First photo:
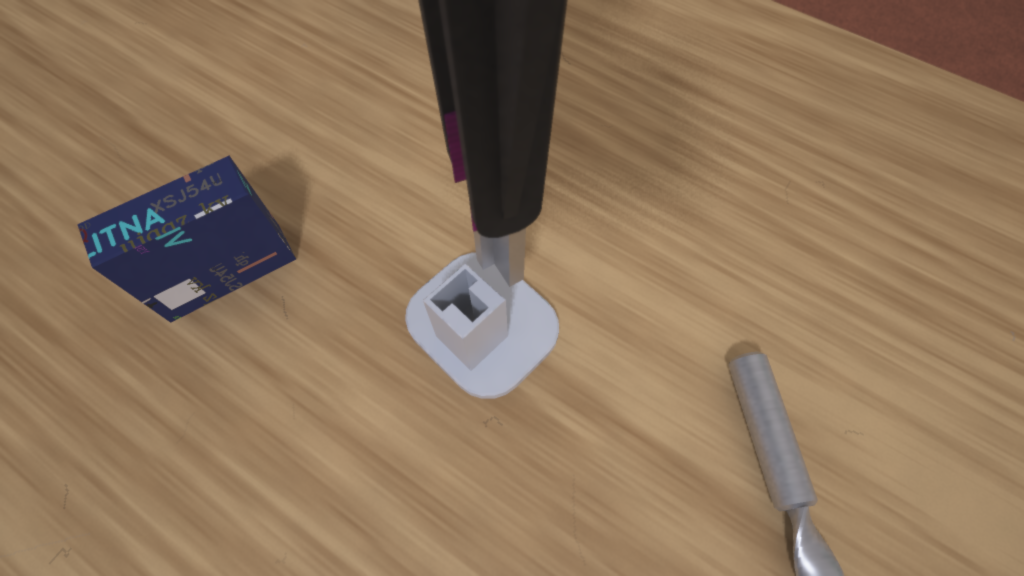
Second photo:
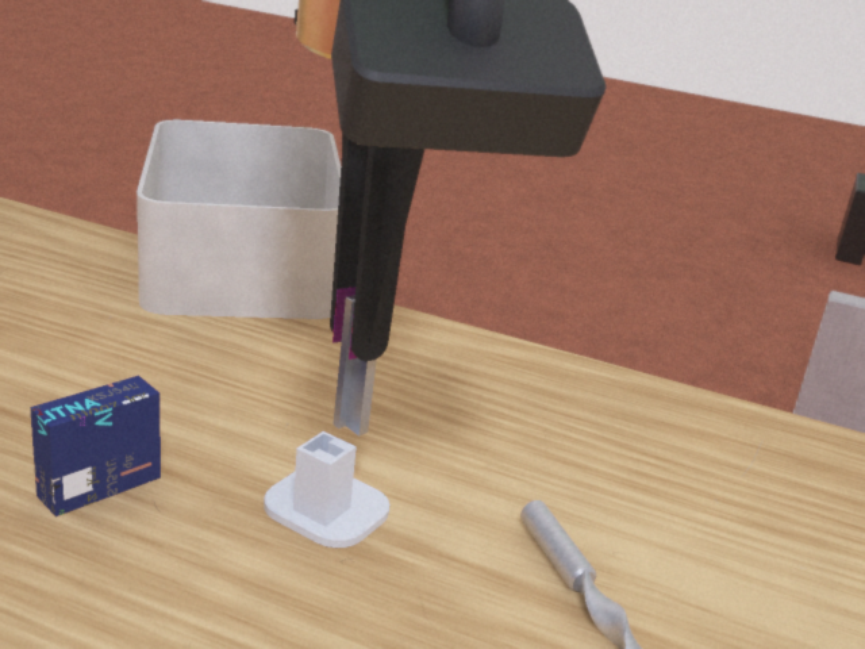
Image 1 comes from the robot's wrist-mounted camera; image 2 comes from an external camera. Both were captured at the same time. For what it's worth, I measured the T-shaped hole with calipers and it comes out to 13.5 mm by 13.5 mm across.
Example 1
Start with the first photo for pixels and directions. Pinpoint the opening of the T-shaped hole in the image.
(463, 299)
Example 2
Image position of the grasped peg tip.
(505, 267)
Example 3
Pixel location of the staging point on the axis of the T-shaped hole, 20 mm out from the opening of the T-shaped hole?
(456, 266)
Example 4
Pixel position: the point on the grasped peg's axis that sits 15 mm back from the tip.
(505, 241)
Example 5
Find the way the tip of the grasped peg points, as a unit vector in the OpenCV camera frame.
[0.00, 0.41, 0.91]
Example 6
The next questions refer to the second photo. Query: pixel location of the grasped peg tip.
(353, 427)
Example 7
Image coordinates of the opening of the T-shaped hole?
(326, 446)
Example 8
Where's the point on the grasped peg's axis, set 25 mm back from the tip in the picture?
(359, 373)
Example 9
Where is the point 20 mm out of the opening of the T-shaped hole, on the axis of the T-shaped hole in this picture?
(330, 402)
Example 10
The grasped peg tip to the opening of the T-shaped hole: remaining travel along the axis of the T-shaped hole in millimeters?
3.0 mm
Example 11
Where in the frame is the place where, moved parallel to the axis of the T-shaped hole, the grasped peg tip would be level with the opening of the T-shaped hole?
(353, 434)
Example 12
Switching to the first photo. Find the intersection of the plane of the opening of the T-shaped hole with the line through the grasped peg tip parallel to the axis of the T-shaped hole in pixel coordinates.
(506, 271)
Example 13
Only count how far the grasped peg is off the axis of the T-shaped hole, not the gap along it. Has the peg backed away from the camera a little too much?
Yes
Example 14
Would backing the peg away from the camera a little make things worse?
Yes
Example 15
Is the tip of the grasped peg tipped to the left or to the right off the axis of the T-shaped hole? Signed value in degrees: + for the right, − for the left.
-1
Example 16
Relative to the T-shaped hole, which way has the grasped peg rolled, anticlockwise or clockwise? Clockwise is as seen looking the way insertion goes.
Clockwise
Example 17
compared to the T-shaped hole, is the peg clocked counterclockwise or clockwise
clockwise
